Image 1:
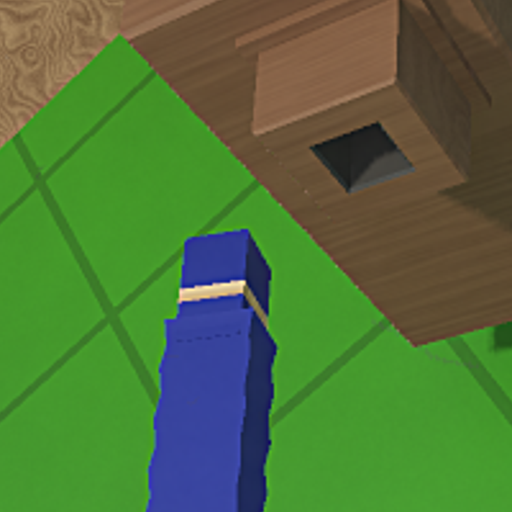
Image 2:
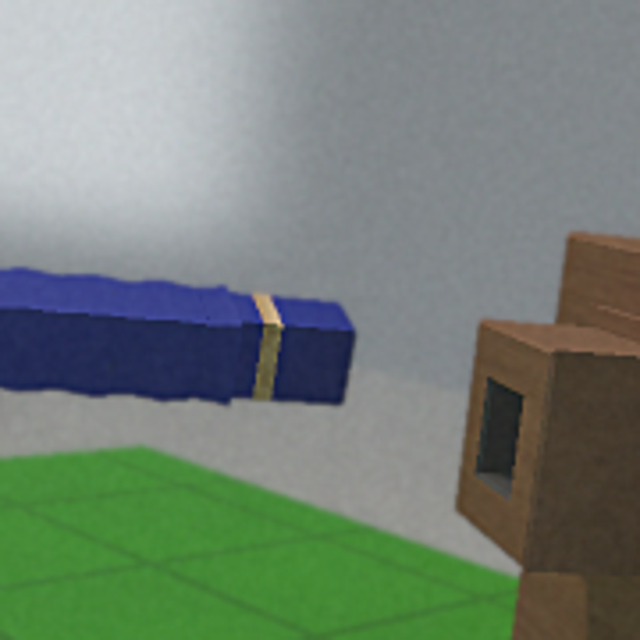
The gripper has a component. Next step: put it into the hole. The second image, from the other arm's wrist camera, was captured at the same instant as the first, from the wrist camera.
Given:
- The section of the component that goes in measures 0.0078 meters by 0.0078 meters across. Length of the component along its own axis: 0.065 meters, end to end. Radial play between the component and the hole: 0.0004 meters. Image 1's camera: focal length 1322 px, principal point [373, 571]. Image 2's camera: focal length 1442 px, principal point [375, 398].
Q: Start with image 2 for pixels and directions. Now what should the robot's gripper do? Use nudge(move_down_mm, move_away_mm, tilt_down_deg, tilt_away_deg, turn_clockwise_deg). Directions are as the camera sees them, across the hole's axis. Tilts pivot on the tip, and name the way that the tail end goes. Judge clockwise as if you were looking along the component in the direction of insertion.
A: nudge(6.7, -14.3, 0, 0, -14)
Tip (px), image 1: [229, 252]
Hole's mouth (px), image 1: [363, 159]
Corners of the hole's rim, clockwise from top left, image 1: [313, 148], [377, 124], [411, 169], [350, 191]
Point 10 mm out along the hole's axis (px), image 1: [360, 228]
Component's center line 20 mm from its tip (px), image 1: [215, 401]
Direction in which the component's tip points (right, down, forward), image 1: [0.03, -0.92, 0.39]
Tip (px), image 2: [343, 353]
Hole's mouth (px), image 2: [498, 437]
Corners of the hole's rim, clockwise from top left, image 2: [488, 381], [521, 399], [508, 496], [476, 472]
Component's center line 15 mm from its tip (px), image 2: [188, 341]
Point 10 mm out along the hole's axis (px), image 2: [390, 430]
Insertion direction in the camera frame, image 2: [0.96, 0.07, 0.28]
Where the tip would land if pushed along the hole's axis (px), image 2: [451, 361]
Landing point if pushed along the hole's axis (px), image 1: [236, 176]
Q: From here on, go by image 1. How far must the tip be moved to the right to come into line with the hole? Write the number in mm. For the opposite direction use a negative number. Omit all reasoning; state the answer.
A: 14.9
